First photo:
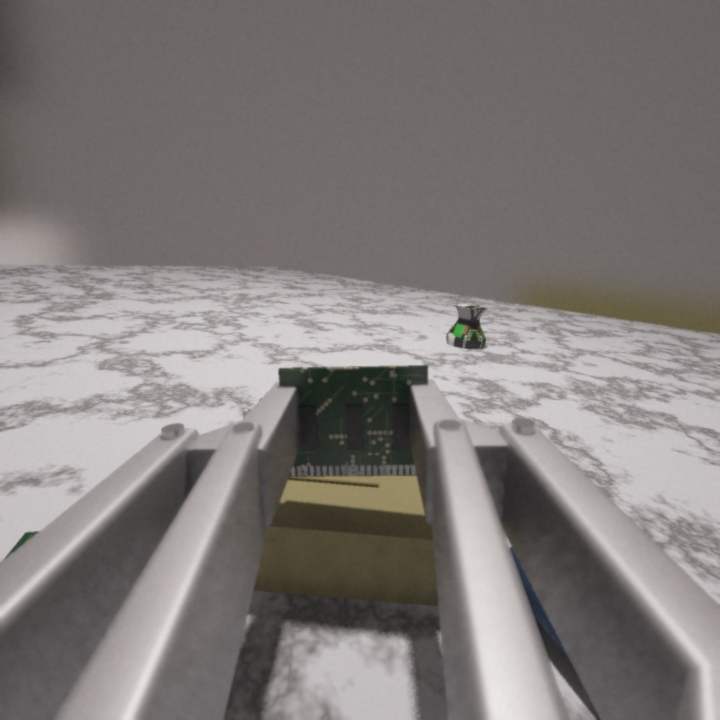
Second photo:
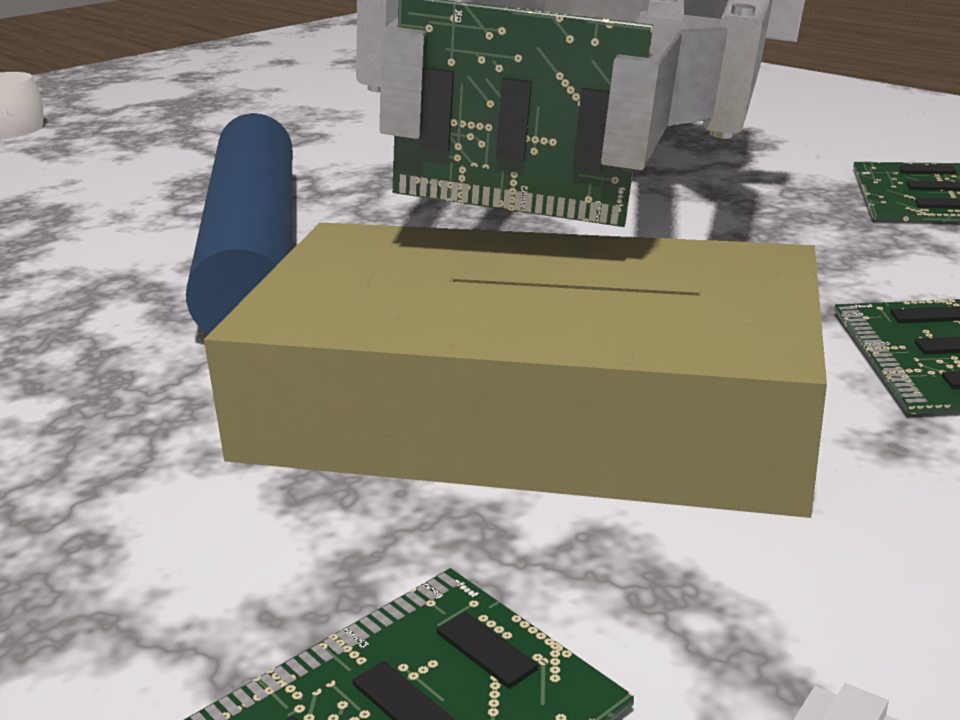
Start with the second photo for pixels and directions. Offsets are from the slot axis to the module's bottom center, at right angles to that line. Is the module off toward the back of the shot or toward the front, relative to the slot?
Toward the back

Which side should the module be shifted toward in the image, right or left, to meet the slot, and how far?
Right, 11.8 mm

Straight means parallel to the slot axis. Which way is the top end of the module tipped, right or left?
It's tipped right.

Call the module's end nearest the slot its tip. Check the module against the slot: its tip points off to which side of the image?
Left
